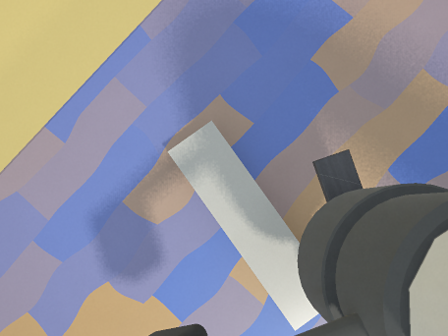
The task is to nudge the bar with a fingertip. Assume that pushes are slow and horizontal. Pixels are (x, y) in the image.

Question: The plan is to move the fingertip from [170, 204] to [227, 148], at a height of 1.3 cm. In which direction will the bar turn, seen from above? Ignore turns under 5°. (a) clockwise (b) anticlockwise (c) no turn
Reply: a
